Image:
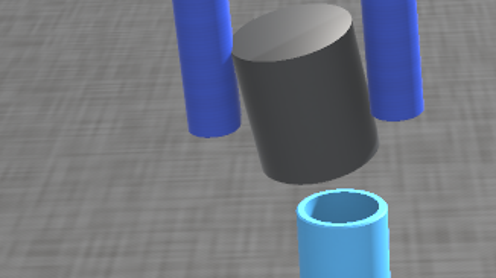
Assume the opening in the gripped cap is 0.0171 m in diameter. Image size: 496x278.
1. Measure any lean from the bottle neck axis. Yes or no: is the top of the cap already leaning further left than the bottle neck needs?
yes
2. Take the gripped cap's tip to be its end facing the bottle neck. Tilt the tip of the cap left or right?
Left
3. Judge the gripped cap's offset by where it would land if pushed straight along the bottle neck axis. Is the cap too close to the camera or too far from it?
Too close
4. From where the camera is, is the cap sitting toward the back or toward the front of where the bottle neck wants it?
front
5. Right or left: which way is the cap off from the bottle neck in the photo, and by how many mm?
Left, 3.1 mm
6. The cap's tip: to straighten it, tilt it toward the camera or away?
Toward, by 6°.
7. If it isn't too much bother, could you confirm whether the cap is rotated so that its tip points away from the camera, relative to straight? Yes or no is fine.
Yes
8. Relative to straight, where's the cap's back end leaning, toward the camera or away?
It's leaning toward the camera.
